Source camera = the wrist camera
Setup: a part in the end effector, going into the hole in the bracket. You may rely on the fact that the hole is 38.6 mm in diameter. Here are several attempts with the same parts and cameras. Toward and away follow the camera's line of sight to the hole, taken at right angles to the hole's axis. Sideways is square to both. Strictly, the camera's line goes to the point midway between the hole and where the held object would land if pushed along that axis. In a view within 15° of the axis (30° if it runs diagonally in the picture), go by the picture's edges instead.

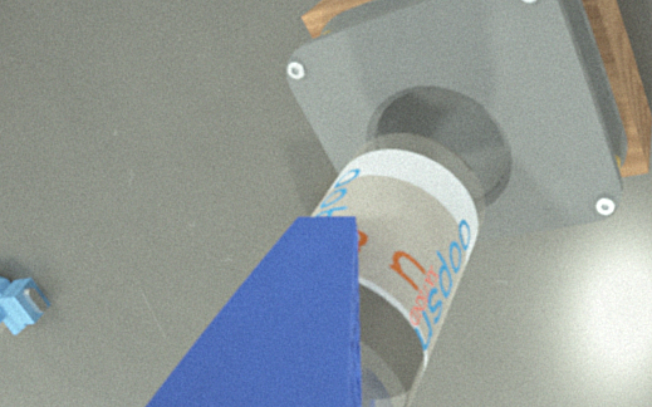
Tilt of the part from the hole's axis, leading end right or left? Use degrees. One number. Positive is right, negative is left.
0.0
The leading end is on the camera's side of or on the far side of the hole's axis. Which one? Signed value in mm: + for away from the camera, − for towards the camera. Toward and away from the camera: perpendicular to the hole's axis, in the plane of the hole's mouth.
0.0
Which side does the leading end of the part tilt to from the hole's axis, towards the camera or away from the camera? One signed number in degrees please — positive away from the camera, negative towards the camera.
0.0
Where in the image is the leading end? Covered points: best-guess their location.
(416, 191)
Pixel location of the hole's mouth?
(437, 154)
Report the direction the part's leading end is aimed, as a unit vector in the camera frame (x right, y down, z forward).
[0.28, -0.69, 0.67]

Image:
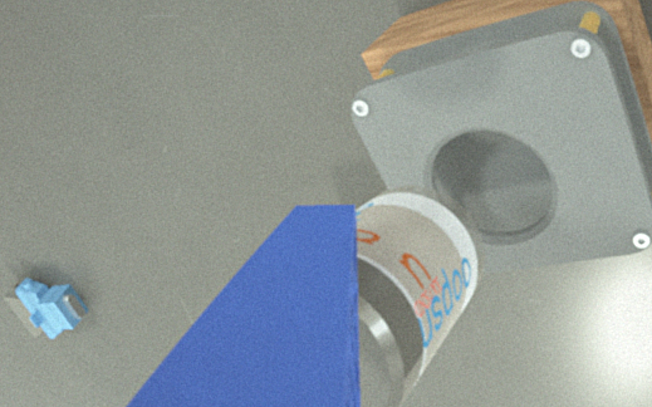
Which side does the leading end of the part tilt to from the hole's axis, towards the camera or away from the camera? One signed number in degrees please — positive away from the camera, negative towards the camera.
17.7
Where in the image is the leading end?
(419, 250)
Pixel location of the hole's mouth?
(489, 189)
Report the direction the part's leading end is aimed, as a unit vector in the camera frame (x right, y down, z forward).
[0.29, -0.41, 0.87]

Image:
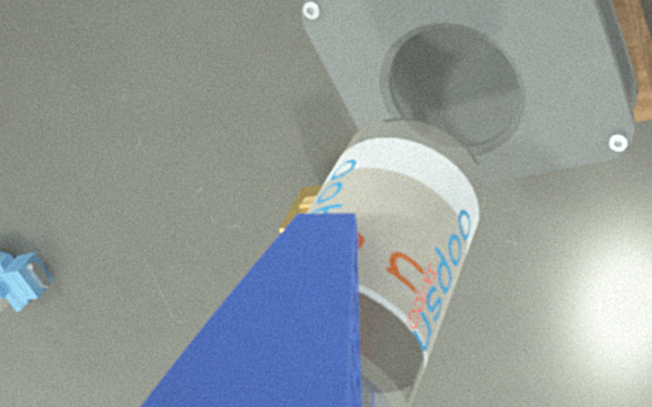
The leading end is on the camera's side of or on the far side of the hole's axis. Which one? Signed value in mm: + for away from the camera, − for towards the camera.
7.4
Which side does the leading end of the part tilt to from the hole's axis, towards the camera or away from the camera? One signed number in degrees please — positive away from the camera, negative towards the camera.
-5.5
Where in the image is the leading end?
(416, 174)
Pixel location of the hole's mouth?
(450, 92)
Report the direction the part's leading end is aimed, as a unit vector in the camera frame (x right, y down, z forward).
[0.28, -0.75, 0.59]

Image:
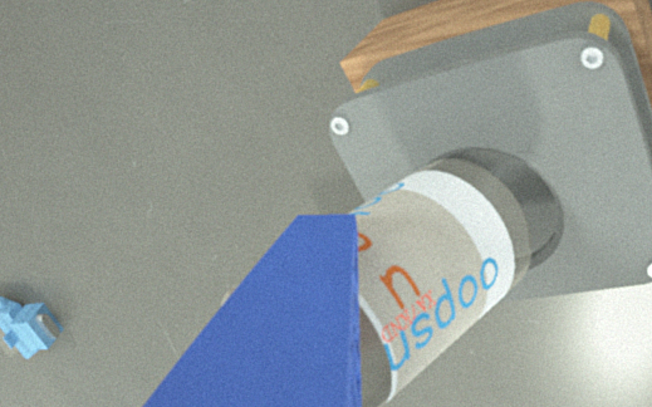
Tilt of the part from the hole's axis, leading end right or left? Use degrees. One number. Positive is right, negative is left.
21.4
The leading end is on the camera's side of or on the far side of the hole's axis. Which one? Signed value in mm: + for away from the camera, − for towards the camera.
-5.5
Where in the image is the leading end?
(472, 224)
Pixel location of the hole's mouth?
(486, 215)
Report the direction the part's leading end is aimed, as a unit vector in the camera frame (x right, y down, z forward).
[0.60, -0.51, 0.62]

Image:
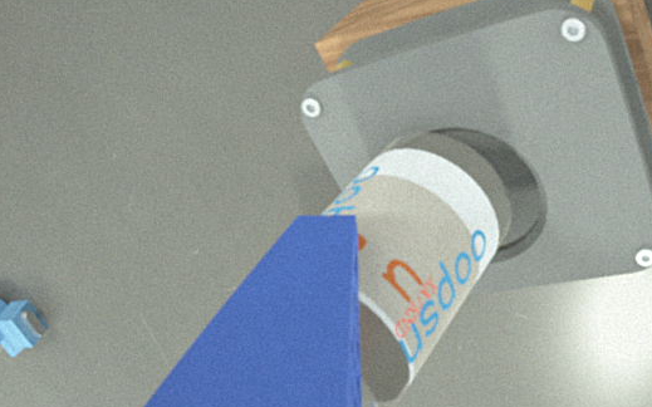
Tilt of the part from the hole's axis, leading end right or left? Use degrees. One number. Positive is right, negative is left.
9.2
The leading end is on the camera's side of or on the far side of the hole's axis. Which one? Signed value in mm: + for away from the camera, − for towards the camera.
-2.3
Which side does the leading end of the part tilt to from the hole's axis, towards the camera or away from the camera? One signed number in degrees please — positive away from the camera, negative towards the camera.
-6.0
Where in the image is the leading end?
(445, 192)
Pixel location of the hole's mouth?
(465, 200)
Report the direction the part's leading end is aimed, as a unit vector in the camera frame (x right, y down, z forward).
[0.45, -0.67, 0.59]

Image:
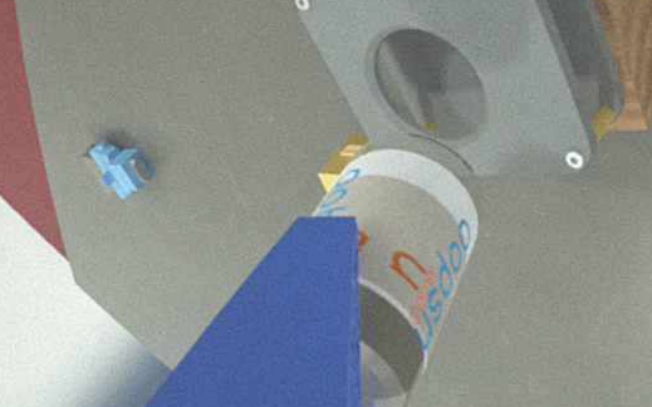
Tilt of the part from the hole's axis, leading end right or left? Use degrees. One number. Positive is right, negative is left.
-7.0
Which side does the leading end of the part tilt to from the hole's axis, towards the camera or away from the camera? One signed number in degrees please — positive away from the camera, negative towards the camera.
16.3
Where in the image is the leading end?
(416, 191)
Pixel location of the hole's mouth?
(424, 89)
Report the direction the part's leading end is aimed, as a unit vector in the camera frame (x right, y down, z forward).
[0.28, -0.69, 0.67]

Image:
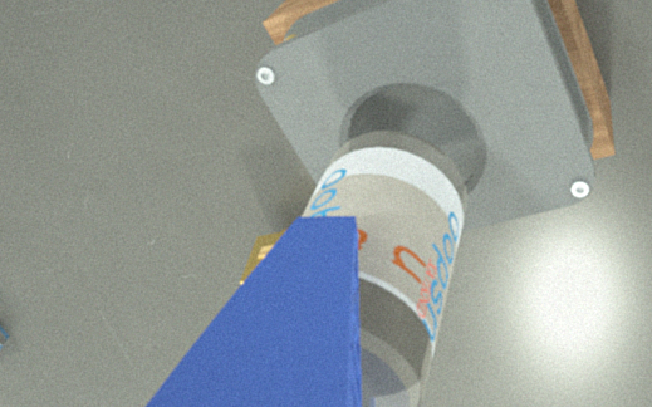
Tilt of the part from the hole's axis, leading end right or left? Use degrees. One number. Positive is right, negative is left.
0.1
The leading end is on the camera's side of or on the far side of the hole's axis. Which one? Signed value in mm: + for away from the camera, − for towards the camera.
0.0
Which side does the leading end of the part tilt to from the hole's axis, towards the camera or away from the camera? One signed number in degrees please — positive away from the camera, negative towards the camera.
0.0
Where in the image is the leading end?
(397, 188)
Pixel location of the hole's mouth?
(411, 150)
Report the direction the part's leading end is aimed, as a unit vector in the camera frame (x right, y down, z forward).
[0.16, -0.70, 0.69]

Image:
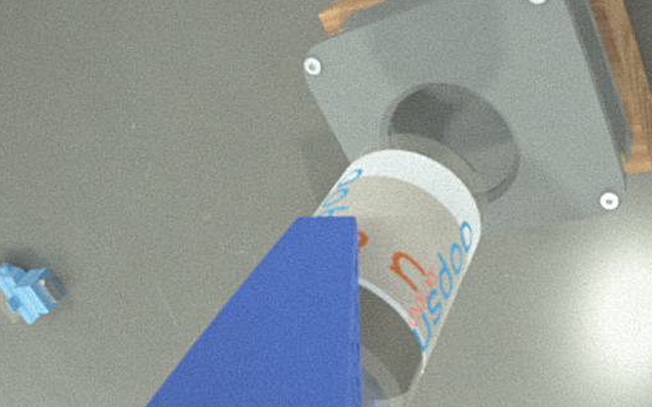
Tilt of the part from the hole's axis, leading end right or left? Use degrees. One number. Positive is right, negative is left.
0.0
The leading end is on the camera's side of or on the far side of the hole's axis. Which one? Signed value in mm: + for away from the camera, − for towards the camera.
-2.4
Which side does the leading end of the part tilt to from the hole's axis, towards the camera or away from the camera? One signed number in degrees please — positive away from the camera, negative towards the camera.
0.0
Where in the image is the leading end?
(420, 192)
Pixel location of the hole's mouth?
(448, 148)
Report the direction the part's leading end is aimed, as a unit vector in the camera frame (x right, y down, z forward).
[0.30, -0.68, 0.67]
